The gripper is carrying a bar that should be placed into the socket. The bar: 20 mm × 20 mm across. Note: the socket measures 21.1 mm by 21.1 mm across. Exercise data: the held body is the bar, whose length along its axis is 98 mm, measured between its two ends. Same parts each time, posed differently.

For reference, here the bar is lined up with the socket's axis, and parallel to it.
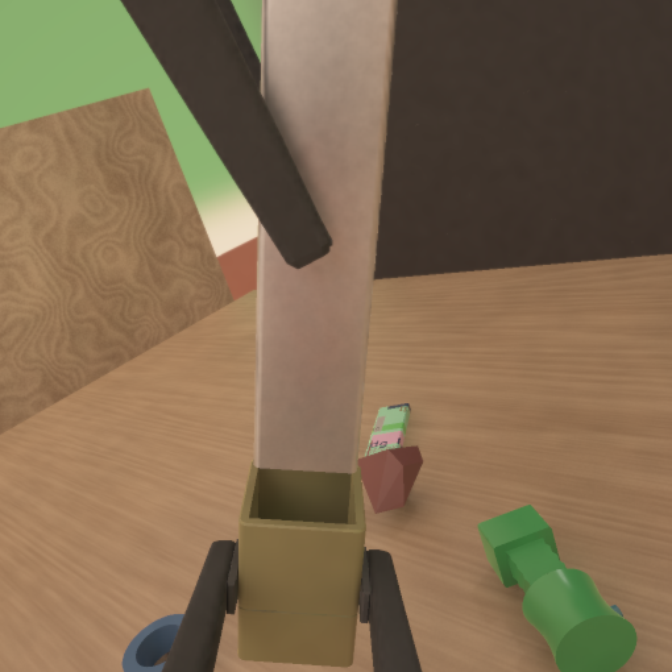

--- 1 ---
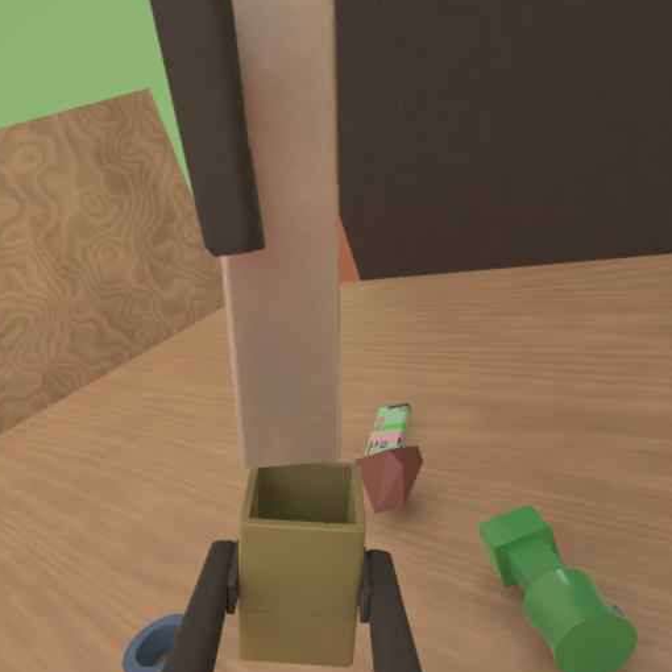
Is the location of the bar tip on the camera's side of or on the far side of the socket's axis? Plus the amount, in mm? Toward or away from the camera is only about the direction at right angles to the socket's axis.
3.2 mm to the far side
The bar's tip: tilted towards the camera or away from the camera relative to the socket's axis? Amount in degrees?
5° away
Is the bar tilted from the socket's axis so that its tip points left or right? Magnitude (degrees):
5° right
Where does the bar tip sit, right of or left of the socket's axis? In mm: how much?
3.9 mm left

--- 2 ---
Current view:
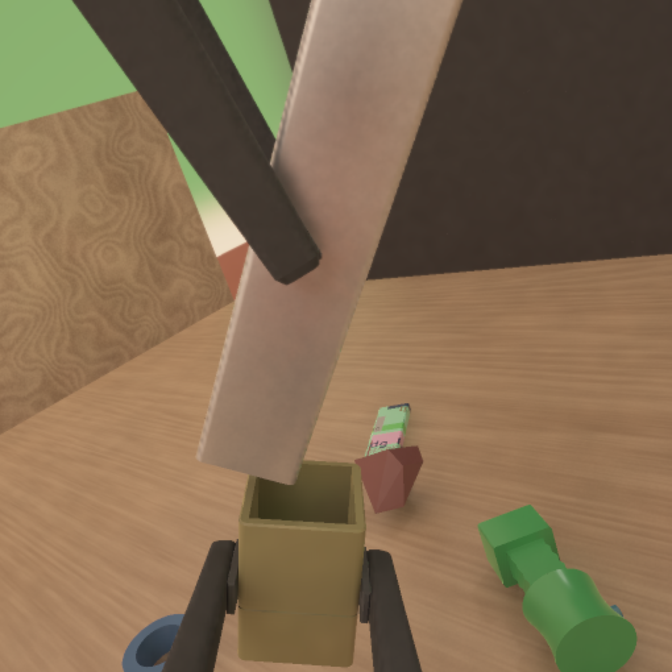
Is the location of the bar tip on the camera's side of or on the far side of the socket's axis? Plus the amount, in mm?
0.2 mm to the far side
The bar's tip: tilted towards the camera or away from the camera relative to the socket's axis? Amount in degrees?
5° away
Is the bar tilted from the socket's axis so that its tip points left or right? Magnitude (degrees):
13° left
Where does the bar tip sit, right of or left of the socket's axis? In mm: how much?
11.3 mm left

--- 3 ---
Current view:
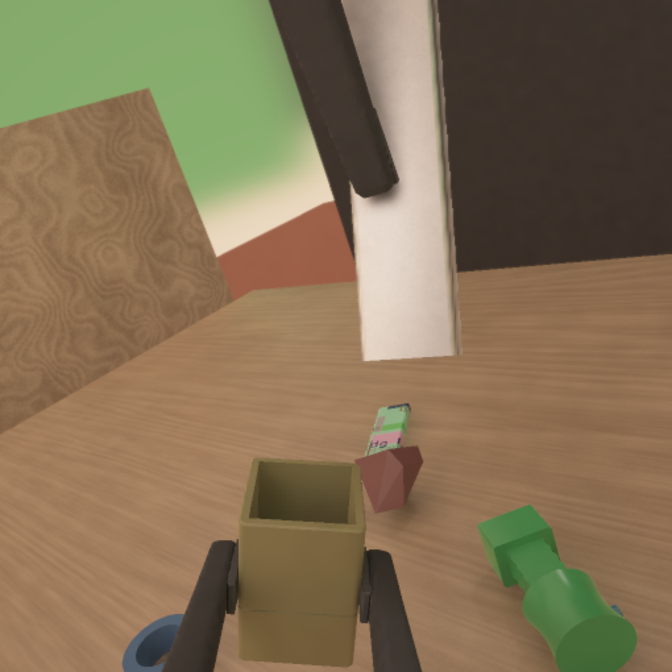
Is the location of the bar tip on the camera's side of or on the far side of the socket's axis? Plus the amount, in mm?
19.1 mm to the far side
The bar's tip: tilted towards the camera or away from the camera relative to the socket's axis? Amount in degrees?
22° towards
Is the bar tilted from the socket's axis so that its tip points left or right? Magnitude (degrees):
9° right
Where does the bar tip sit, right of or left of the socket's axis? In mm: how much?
21.1 mm right

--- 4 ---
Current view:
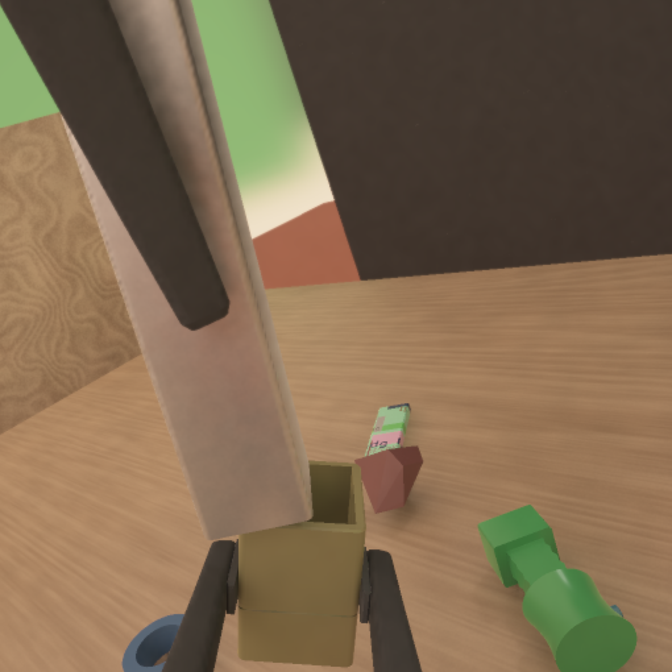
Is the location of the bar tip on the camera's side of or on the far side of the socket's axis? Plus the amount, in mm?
11.1 mm to the camera's side
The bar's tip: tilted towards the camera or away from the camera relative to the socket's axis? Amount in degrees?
0°
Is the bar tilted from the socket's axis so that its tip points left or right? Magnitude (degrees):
15° right
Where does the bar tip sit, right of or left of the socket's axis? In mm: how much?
8.8 mm left

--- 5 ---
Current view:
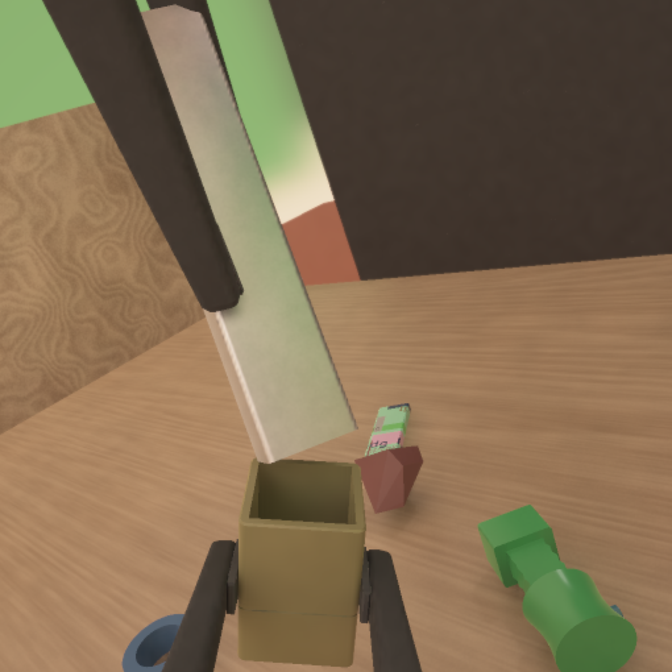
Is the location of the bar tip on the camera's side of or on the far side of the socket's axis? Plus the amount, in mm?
5.5 mm to the far side
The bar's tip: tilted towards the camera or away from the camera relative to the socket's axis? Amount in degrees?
26° towards
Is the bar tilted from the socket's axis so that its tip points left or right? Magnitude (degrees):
23° right

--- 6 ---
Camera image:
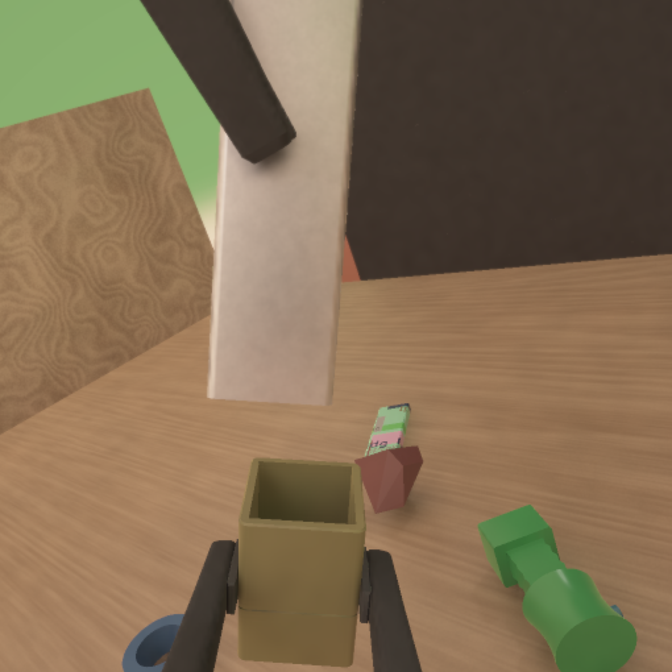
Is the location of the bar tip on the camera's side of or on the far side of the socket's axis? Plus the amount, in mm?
15.0 mm to the camera's side
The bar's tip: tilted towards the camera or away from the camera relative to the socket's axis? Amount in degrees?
14° towards
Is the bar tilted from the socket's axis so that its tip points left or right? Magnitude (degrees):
1° left
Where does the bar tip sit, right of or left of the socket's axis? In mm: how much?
7.1 mm left

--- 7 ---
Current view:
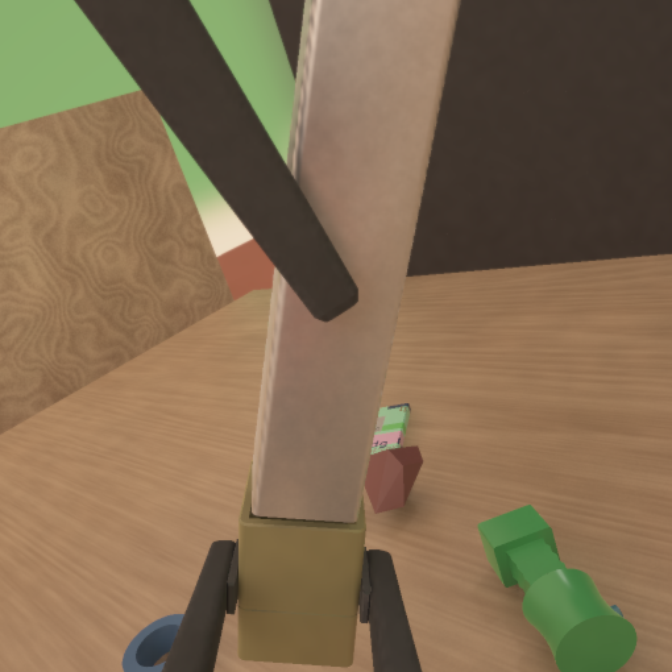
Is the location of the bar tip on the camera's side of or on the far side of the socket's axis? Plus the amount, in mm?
6.6 mm to the camera's side
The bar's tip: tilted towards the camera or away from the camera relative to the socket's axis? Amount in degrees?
2° away
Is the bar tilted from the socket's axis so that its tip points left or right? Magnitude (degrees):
5° left
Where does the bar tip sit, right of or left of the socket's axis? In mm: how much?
0.4 mm left
